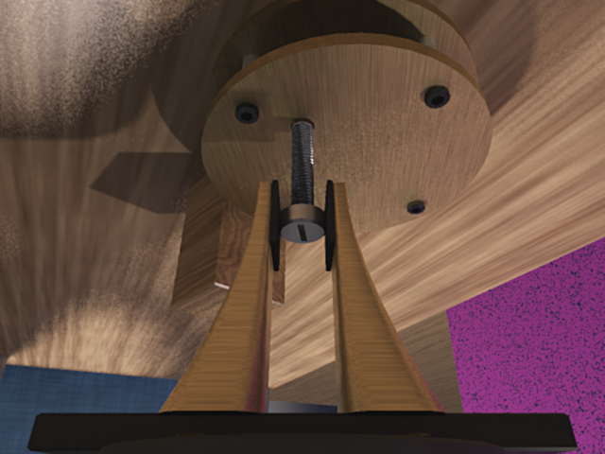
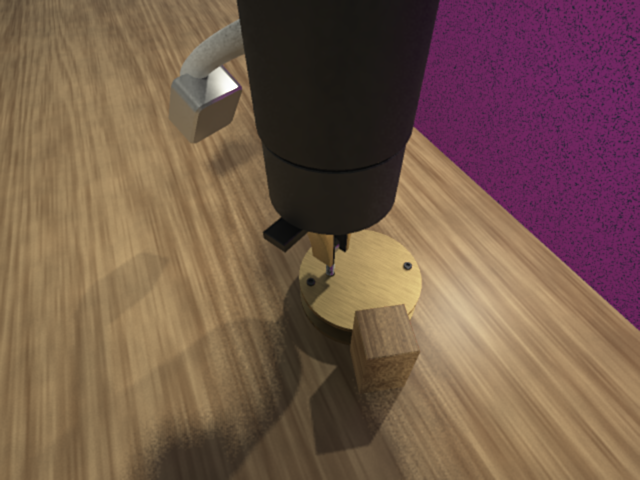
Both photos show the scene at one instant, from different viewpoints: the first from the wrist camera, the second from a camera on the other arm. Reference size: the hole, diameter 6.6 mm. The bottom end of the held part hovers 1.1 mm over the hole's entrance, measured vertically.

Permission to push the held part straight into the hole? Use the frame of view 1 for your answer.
Yes. It's lined up and straight, so guide it straight in.
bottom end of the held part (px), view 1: [302, 128]
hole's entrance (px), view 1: [302, 126]
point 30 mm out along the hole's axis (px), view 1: [302, 219]
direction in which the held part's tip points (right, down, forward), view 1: [0.00, -0.86, 0.51]
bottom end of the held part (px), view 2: [329, 272]
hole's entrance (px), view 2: [330, 273]
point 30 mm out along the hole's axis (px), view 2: [330, 246]
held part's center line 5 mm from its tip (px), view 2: [330, 268]
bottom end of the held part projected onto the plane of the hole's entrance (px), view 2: [329, 273]
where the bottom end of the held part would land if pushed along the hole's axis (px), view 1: [302, 125]
